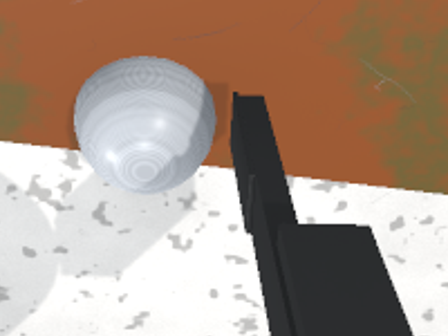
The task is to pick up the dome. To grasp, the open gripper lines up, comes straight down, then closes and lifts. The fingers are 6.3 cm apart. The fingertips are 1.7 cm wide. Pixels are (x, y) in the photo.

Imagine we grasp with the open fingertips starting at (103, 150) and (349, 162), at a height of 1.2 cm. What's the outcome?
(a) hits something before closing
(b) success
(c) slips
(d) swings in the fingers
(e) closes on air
a
